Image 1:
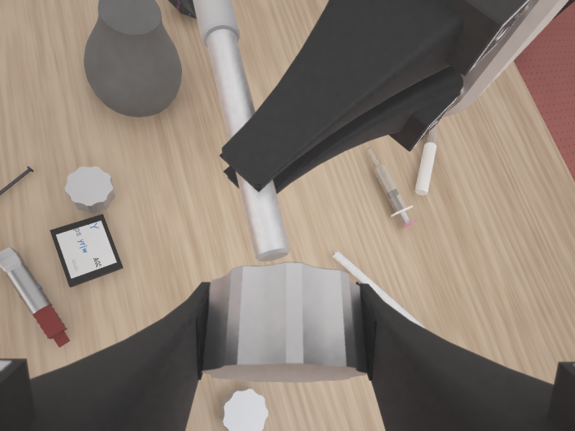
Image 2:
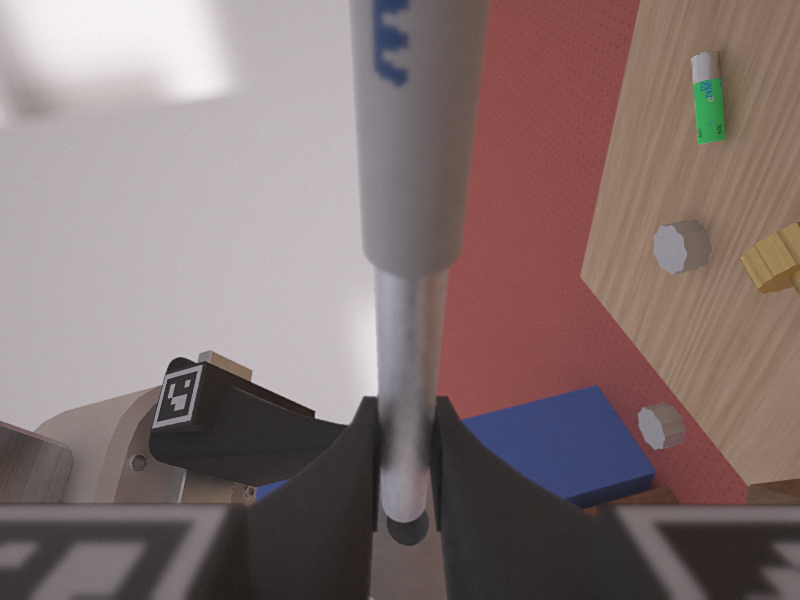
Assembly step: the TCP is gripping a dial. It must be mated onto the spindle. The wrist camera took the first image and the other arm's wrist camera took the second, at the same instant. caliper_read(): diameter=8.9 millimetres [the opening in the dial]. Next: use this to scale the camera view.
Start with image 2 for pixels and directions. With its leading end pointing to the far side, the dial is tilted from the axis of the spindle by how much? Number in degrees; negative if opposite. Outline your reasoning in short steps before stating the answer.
Leading end at [408, 522]
10 mm back along its center line: [399, 528]
If it were straight, that would be at [407, 541]
The difference has a component of 11.0 px to the far side
At about 4.64 px/mm, that's 11.0 / 4.64 = 2.4 mm
Its rear end leans asin(2.4 / 10) = 14° that way, so its leading end points to the near side
Answer: -14
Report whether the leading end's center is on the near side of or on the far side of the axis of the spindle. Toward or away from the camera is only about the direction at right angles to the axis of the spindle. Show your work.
Image 2: leading end at [408, 522], spindle at [403, 502]
Image 1: leading end at [284, 288], spindle at [273, 257]
Let g be the gap along the axis, d the offset away from image 2's camera, and s the offset to the right in image 2
s ≈ 1.0 mm
In image 2 it looks 3.8 mm out along the axis: 0.41 g - 0.91 d + 0.01 s = 3.8
In image 1 it looks 7.6 mm out along the axis: 0.98 g + 0.21 s = 7.6
Solving: g = 7.5 mm, d = -0.8 mm
Answer: Near side
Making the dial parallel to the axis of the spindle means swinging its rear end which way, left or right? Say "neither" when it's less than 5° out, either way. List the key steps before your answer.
Leading end at [408, 522]
10 mm back along its center line: [399, 528]
If it were straight, that would be at [407, 541]
The difference has a component of 8.3 px left
At about 4.57 px/mm, that's 8.3 / 4.57 = 1.8 mm
Its rear end leans asin(1.8 / 10) = 10° that way, so its leading end points right
Answer: Right
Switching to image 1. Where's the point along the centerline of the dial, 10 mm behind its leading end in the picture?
[284, 332]
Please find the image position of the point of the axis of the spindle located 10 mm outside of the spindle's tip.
[283, 299]
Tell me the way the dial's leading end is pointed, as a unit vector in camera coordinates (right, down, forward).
[0.00, -0.88, 0.47]
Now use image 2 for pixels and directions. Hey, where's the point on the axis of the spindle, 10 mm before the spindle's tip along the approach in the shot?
[403, 523]
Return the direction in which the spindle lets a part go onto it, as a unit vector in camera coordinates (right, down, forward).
[0.01, -0.70, -0.71]
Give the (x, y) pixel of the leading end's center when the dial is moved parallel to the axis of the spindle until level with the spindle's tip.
[408, 506]
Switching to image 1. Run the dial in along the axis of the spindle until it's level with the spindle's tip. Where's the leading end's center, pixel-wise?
[277, 257]
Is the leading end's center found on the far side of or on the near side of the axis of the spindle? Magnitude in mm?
1.0 mm to the far side
